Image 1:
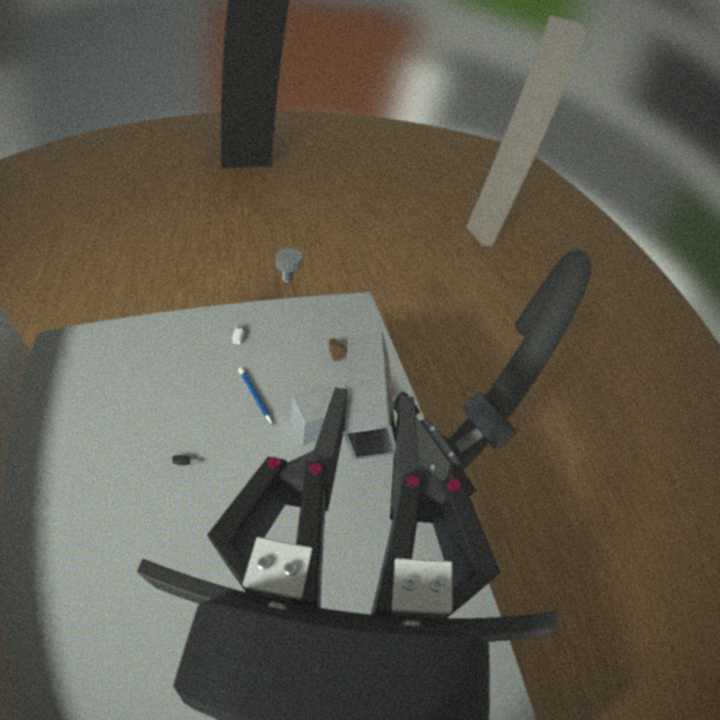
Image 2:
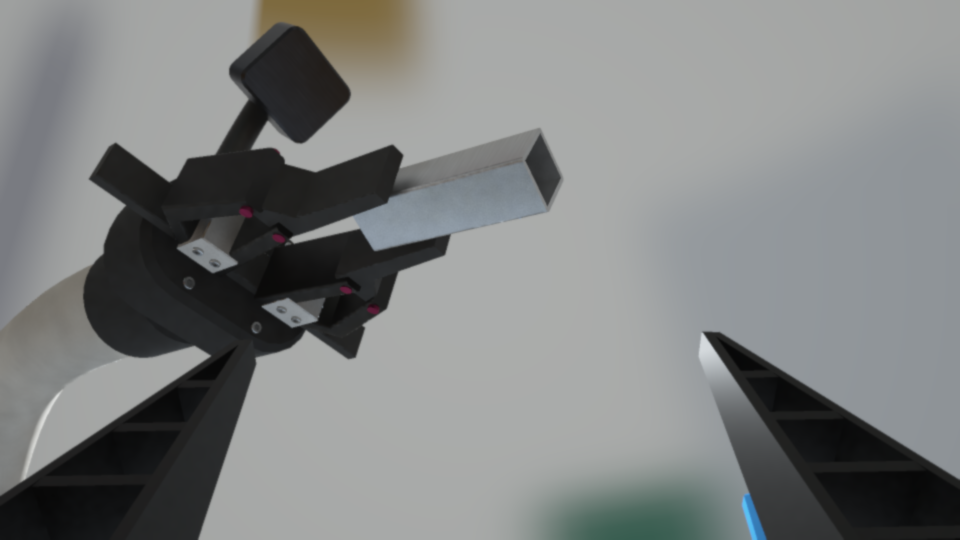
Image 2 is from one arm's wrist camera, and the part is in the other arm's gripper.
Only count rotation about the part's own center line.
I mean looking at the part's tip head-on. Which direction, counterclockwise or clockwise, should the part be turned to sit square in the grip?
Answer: Counterclockwise
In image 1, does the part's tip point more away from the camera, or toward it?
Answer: Away
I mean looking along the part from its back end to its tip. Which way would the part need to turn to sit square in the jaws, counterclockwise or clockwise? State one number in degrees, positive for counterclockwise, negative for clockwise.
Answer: -16.6
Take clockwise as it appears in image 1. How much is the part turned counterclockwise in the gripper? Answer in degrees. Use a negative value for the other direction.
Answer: +16.6
